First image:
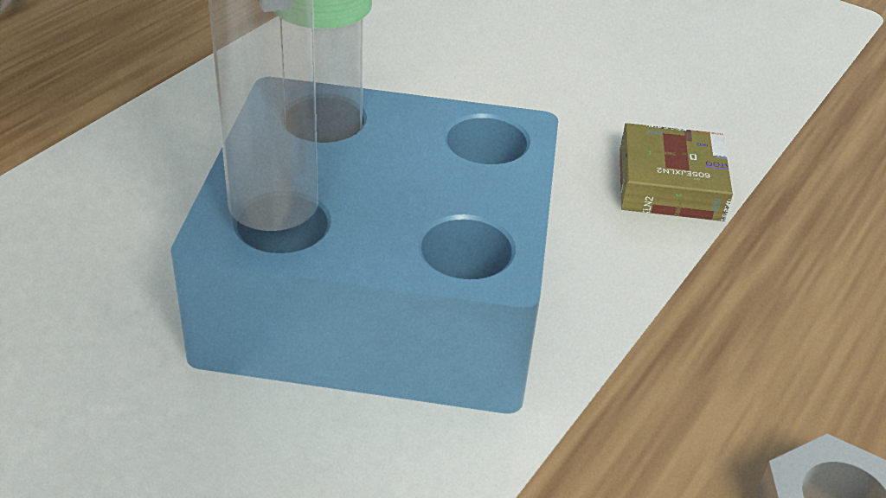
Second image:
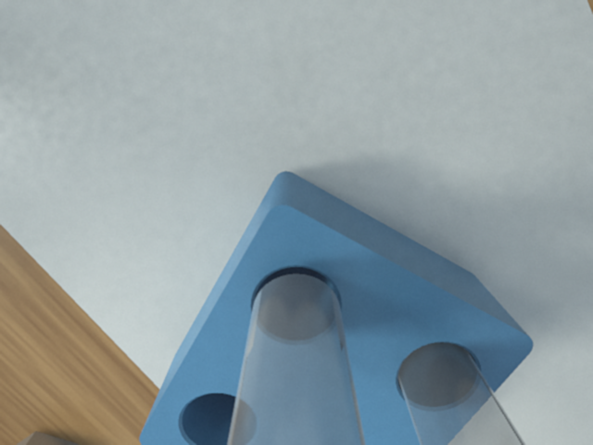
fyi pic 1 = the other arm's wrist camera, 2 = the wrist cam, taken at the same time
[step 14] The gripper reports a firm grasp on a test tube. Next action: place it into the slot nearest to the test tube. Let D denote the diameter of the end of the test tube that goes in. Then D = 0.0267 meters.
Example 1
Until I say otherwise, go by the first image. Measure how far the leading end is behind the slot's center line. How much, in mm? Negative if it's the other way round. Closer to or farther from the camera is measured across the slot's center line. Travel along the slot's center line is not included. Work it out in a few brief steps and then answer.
The first image: leading end at (273, 204), slot at (282, 221)
The second image: leading end at (296, 311), slot at (296, 306)
Let g be the gap along the axis, d the offset away from the first image's camera, and s the offset to the right in the first image
s ≈ -2.4 mm
In the first image it looks 5.1 mm out along the axis: 0.77 g + 0.64 d = 5.1
In the second image it looks 0.1 mm across the axis (right is positive): 0.97 d - 0.23 s = 0.1
Solving: g = 7.0 mm, d = -0.5 mm
So: -0.5
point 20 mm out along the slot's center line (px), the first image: (279, 168)
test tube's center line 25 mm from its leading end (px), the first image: (269, 136)
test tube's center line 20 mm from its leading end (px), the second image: (296, 352)
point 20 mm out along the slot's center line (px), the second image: (296, 343)
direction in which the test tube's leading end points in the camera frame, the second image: [0.00, -0.33, 0.94]
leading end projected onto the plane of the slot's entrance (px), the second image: (296, 300)
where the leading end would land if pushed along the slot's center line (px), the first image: (274, 222)
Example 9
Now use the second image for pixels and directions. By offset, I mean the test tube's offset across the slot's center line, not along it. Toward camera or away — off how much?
2.4 mm toward the camera.
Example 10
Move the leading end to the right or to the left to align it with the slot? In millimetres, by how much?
0.1 mm left
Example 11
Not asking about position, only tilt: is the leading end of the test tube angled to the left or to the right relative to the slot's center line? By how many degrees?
0°
